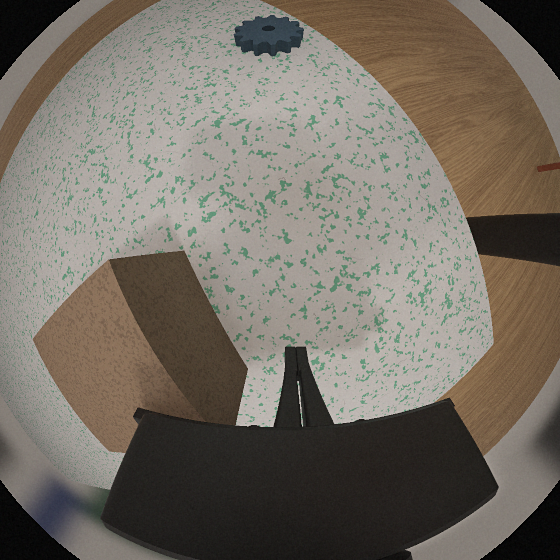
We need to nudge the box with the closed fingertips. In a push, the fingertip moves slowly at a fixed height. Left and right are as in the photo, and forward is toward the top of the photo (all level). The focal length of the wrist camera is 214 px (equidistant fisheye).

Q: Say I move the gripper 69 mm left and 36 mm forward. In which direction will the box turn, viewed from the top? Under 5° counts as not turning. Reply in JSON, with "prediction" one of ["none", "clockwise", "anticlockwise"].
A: {"prediction": "anticlockwise"}

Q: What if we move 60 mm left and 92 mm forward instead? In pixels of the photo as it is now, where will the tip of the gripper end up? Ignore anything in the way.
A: [183, 184]

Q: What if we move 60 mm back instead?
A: [292, 424]
